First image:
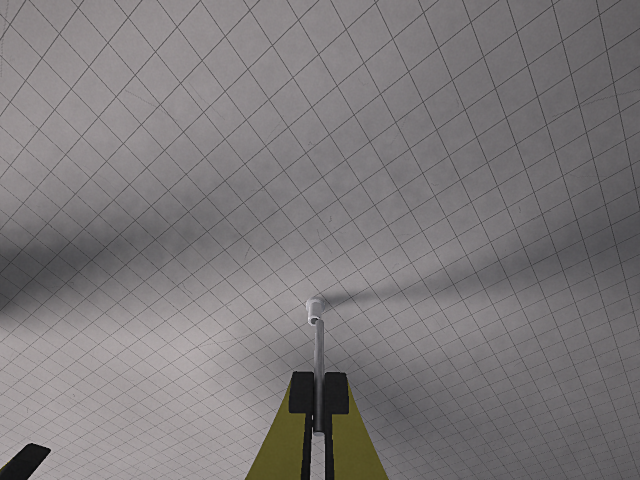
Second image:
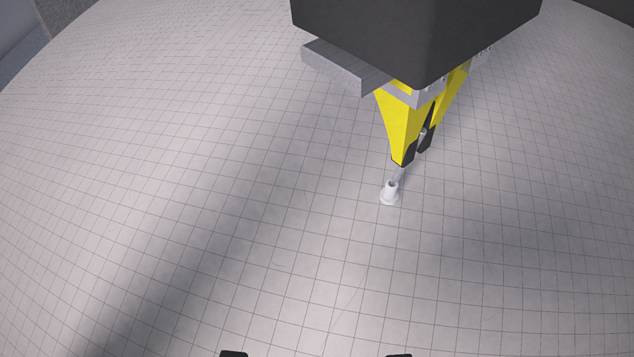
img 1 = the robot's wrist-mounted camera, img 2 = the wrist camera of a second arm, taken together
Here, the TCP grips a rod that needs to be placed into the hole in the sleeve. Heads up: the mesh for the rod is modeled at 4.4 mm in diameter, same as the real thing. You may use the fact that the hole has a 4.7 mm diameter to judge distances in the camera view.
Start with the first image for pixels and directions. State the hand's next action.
Swing the rod's back end 9 degrees towards the camera, pivoting on its leading end. Shift the rod 2.6 mm left and 0.6 mm away from the camera. Then guide it straight in.
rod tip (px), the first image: (319, 321)
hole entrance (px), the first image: (314, 321)
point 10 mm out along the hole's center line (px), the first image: (314, 335)
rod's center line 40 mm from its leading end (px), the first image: (318, 411)
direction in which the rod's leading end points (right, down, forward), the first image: [0.01, -0.51, 0.86]
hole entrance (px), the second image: (392, 183)
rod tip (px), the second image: (395, 179)
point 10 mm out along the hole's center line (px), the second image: (394, 172)
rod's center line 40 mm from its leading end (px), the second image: (417, 138)
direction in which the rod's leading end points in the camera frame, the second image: [-0.07, 0.48, 0.88]
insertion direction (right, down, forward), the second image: [0.05, 0.58, 0.81]
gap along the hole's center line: 0.9 mm
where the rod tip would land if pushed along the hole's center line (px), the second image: (394, 180)
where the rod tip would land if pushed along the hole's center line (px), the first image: (319, 320)
